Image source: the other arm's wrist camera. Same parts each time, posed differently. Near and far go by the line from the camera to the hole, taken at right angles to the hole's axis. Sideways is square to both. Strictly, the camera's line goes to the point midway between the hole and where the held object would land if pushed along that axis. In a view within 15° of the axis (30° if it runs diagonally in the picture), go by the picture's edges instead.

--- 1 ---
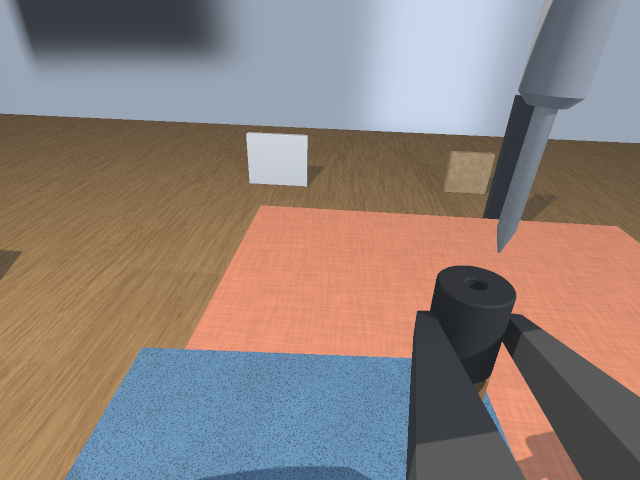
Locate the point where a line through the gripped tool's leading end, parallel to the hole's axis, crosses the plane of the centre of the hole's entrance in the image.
[489, 283]

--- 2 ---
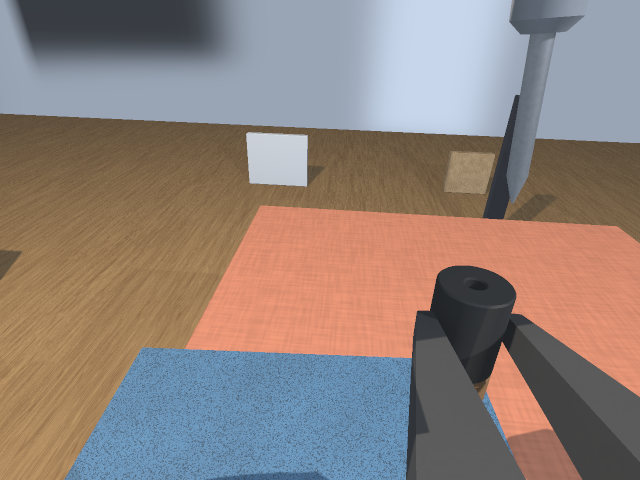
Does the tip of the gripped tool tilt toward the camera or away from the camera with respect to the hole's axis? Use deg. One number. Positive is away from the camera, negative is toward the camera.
3
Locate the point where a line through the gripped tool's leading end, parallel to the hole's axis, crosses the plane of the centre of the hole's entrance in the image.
[489, 284]

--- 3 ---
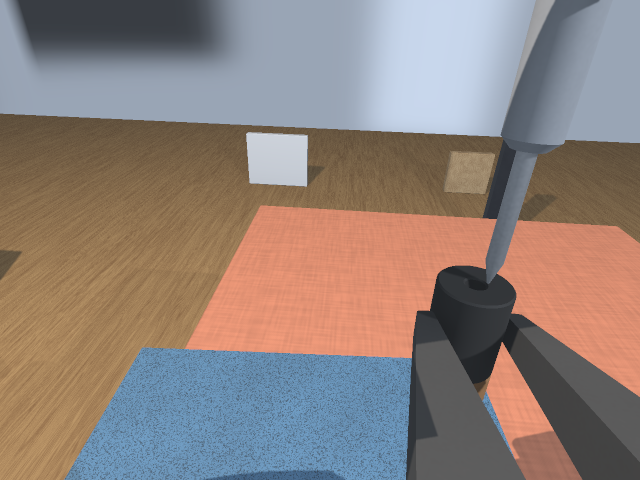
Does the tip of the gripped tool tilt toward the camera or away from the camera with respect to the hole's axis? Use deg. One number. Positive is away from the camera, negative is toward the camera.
-1
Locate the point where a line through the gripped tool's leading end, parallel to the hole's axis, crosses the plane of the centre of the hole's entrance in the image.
[487, 283]

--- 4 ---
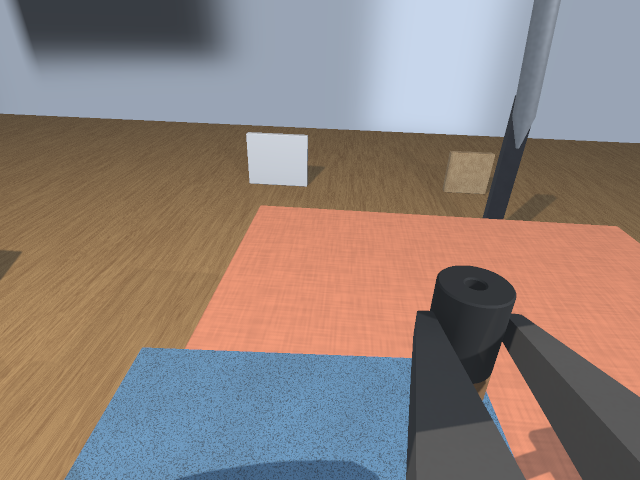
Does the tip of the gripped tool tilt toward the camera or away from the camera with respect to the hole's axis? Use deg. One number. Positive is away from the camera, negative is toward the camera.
2
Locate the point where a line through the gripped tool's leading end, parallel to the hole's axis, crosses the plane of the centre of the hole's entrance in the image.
[480, 286]

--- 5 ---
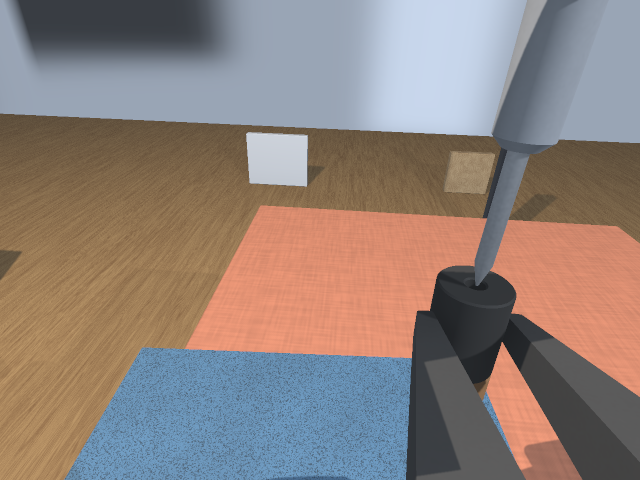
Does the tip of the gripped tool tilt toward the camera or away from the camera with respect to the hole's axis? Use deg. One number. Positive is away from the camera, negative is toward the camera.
1
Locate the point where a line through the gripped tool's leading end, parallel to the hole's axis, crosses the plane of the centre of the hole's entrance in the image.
[475, 289]

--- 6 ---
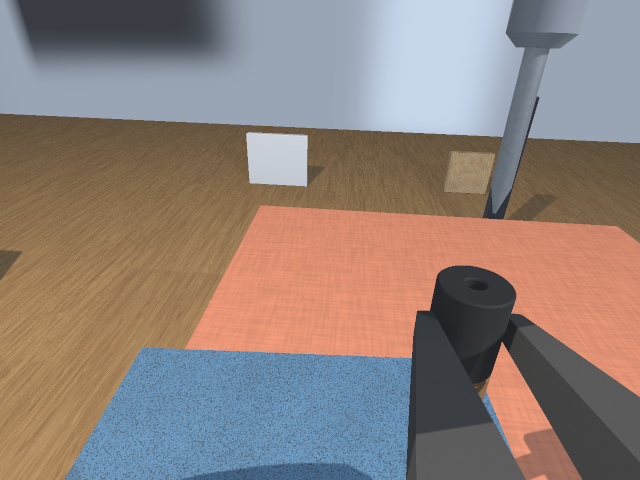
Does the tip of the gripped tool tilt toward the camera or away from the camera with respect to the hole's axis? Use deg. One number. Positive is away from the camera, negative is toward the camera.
0
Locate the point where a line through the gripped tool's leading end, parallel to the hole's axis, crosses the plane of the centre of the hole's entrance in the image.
[475, 283]

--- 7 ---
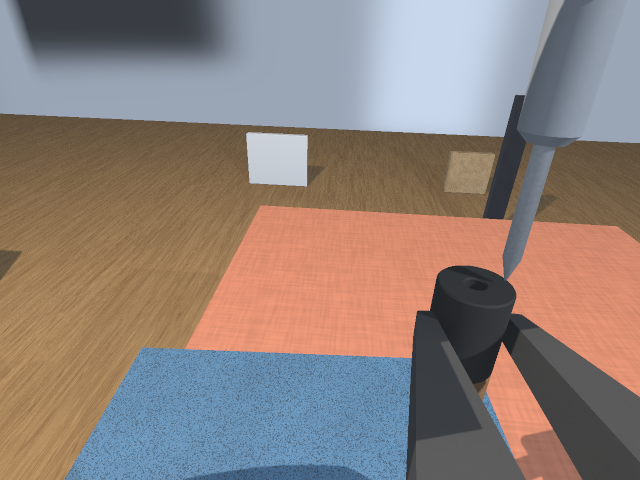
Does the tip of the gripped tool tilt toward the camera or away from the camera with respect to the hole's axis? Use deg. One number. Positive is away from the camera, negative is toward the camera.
-1
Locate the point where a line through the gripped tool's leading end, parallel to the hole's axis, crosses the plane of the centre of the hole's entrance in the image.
[503, 285]

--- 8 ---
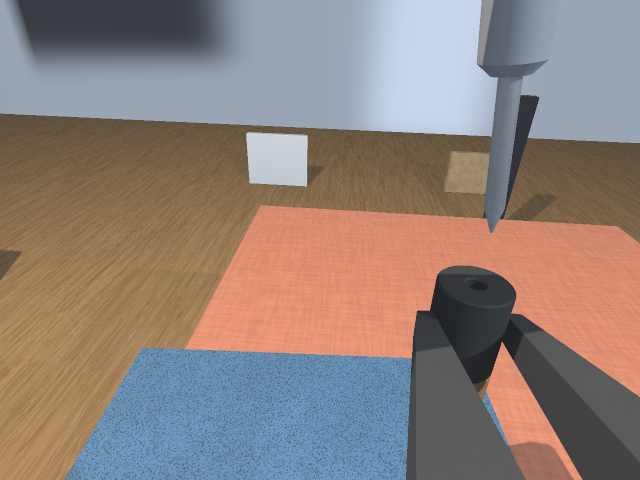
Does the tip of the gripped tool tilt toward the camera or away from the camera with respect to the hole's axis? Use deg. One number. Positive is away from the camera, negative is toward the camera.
7
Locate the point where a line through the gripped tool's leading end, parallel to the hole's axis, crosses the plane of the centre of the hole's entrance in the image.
[476, 287]
